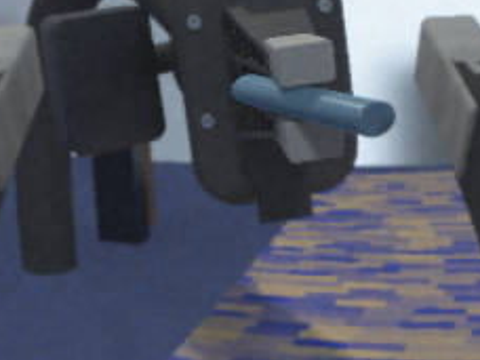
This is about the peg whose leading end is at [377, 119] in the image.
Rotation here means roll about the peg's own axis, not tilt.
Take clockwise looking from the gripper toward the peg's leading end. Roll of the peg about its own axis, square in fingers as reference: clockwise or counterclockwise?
counterclockwise
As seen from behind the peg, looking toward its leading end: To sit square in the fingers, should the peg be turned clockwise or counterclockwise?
clockwise
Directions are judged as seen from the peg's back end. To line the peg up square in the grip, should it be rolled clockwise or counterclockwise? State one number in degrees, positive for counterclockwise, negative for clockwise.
-5.0
